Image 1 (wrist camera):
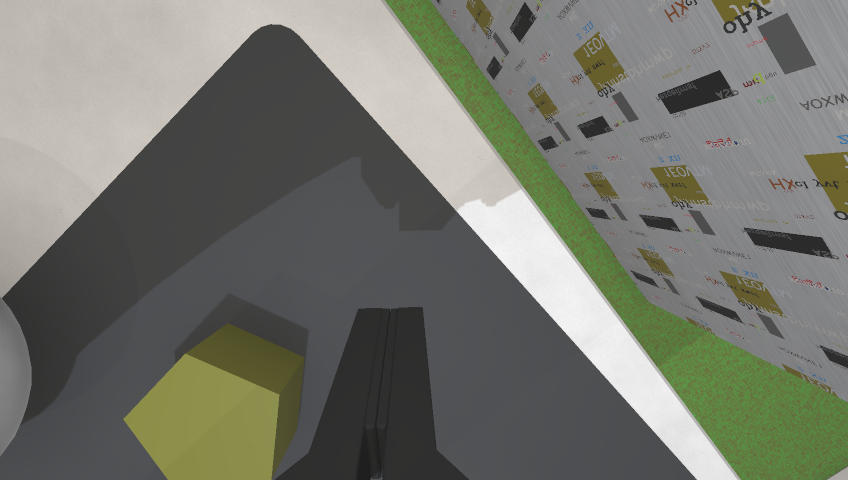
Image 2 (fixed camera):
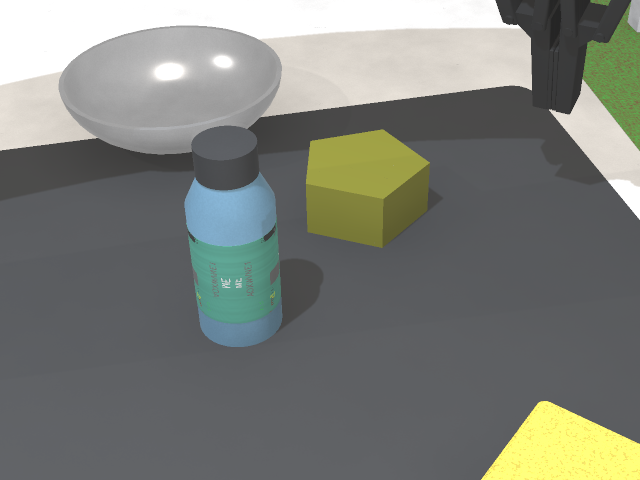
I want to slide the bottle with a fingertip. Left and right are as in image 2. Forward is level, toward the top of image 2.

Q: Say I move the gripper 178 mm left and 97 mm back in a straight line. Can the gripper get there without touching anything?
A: No
